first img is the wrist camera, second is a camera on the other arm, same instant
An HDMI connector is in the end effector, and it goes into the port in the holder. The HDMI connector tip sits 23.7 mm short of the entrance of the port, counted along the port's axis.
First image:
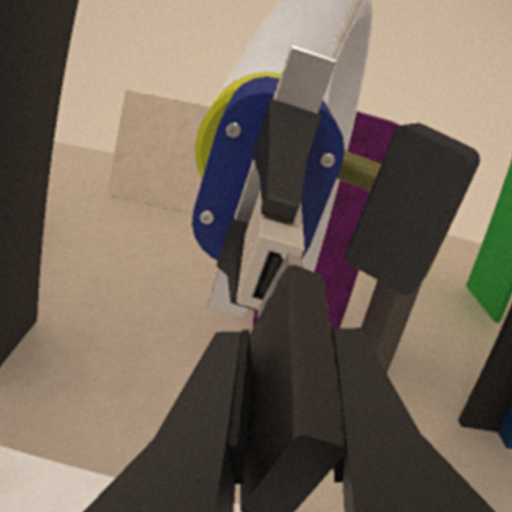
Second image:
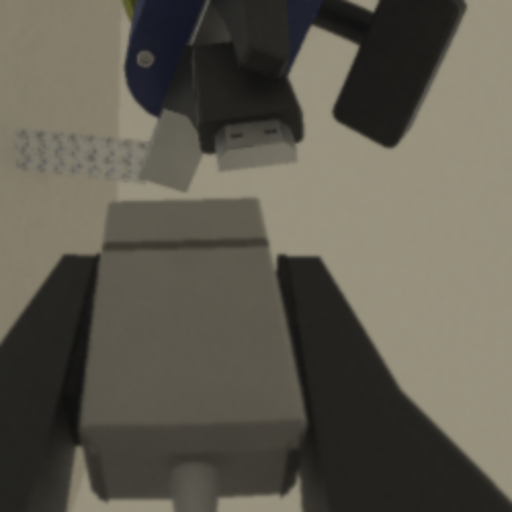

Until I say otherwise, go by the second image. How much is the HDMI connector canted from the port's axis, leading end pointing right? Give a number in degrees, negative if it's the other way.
0
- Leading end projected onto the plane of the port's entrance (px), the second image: [276, 234]
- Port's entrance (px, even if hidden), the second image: [184, 233]
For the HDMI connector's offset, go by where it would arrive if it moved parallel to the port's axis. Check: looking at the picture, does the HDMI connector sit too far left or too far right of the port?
Too far right
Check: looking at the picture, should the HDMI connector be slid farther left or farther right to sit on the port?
Farther left
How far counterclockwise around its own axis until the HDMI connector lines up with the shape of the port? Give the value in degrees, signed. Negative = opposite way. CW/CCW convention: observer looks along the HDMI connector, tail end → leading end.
+7
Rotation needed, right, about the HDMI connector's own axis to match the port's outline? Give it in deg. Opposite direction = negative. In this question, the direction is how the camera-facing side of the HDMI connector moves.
+7
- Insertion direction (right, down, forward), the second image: [0.02, 0.50, -0.86]
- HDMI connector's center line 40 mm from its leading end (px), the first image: [288, 432]
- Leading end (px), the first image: [283, 283]
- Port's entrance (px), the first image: [269, 277]
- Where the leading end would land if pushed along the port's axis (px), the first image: [283, 231]
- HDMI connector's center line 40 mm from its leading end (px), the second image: [236, 69]
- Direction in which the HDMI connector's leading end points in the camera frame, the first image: [0.01, -0.54, 0.84]
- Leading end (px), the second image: [257, 156]
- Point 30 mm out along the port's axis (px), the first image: [266, 352]
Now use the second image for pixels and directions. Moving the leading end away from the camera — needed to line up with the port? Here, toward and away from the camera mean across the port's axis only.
No
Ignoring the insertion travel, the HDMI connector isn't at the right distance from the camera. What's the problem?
It's too far from the camera.
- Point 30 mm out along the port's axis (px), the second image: [180, 138]
